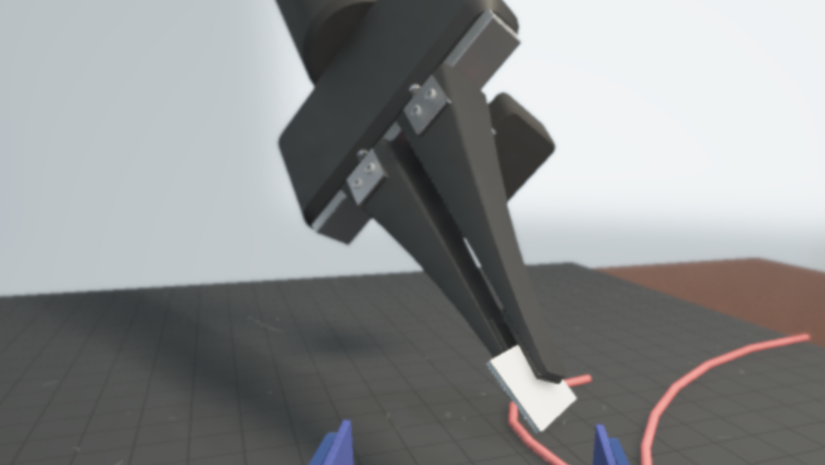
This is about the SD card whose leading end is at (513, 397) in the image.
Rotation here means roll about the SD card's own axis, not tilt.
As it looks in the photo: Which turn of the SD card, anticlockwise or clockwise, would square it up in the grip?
anticlockwise
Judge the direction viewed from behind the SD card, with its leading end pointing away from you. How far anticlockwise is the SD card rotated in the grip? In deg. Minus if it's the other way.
+5
